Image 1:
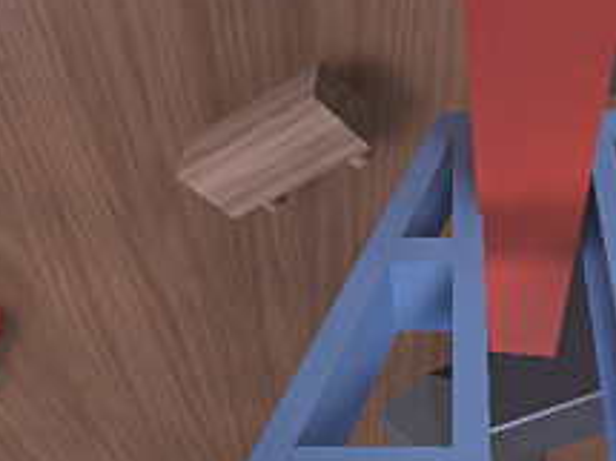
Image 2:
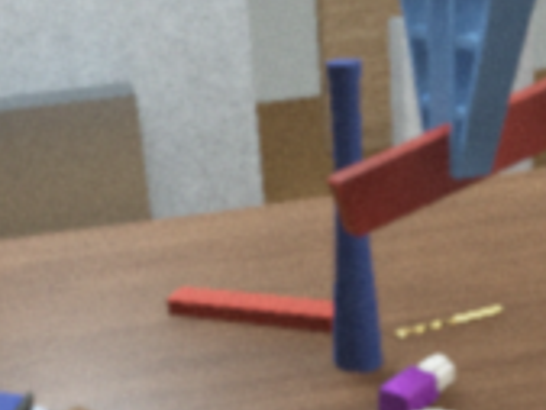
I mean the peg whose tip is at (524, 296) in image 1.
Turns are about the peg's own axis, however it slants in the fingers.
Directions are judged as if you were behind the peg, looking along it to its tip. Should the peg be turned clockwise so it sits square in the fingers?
No
